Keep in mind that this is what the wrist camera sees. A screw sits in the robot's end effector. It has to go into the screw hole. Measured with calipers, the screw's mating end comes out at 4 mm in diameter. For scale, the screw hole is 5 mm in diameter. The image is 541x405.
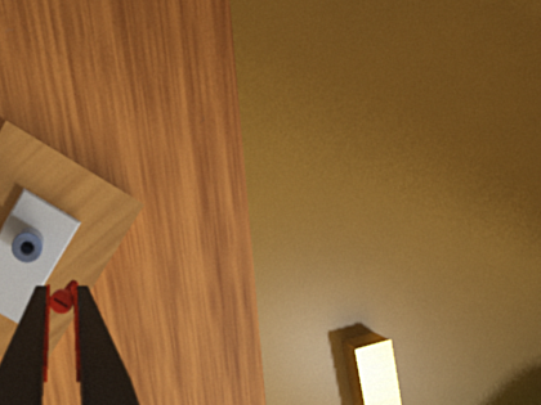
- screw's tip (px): (73, 284)
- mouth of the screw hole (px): (26, 247)
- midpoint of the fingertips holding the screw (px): (61, 291)
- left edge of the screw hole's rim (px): (20, 247)

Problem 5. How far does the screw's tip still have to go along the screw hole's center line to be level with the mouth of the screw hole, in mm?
Hard to tell when looking along the axis: probably 0 to 7 mm. A side view would settle it.
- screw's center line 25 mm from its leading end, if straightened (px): (75, 304)

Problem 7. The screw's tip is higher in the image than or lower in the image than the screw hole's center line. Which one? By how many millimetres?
lower, 13.6 mm

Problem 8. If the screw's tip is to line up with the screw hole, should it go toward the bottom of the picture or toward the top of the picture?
up

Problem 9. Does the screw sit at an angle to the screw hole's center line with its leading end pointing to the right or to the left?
right

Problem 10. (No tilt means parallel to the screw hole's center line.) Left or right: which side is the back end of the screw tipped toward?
Left
